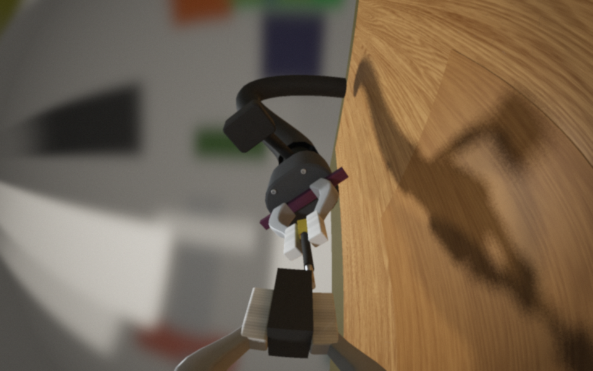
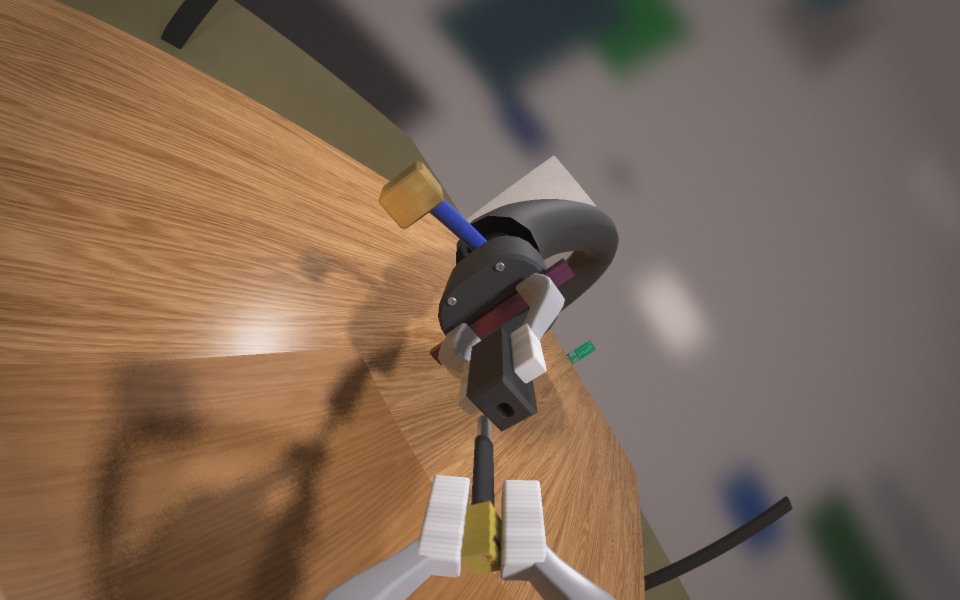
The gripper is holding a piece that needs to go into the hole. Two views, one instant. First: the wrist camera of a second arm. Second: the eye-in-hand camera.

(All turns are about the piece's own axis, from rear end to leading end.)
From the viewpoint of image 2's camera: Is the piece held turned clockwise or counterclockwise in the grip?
counterclockwise

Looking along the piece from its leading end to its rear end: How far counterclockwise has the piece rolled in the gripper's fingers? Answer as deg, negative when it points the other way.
-23.2

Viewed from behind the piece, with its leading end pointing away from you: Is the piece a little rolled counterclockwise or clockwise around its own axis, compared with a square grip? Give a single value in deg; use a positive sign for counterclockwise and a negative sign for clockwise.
23.2

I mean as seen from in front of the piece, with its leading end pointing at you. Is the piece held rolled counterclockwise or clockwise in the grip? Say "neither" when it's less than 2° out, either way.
clockwise

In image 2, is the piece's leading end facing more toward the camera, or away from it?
away
